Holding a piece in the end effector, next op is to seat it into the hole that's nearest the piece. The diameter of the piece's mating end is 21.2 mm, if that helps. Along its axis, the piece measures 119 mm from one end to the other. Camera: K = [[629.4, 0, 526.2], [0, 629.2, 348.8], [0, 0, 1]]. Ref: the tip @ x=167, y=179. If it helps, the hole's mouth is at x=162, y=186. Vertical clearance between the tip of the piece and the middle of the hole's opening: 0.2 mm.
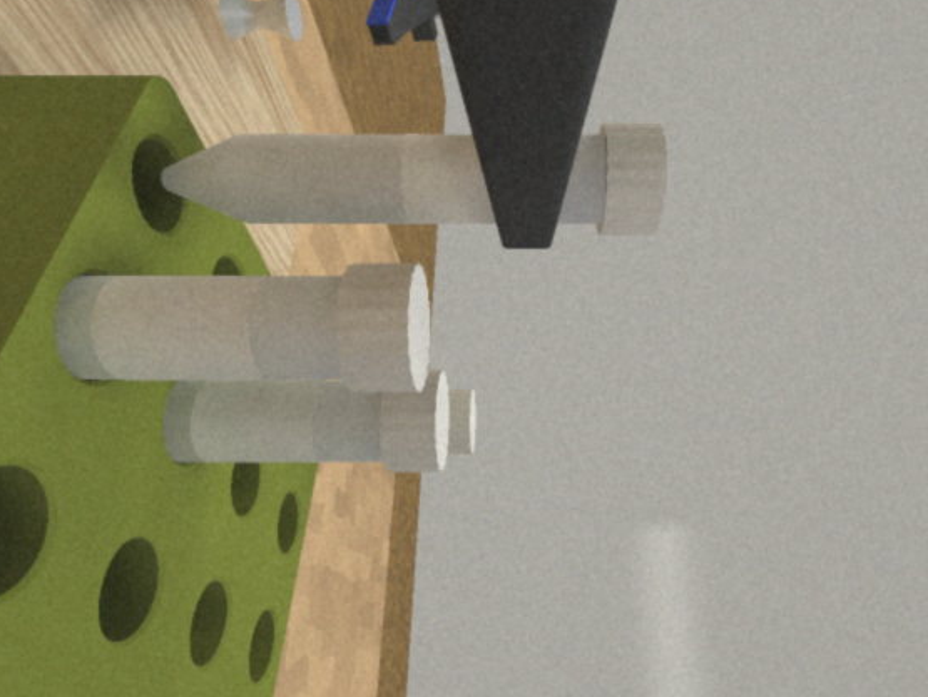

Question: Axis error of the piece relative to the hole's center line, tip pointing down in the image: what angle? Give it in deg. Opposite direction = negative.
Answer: 0

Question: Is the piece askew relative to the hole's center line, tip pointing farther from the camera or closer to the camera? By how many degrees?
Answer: 0°

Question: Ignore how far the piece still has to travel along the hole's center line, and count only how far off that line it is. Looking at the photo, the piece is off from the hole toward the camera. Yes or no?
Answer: No
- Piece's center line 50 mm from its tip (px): x=371, y=179
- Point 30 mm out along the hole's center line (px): x=286, y=186
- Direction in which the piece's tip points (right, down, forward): [-1.00, 0.00, 0.00]
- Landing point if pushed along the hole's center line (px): x=166, y=179
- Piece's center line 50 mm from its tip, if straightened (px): x=371, y=179
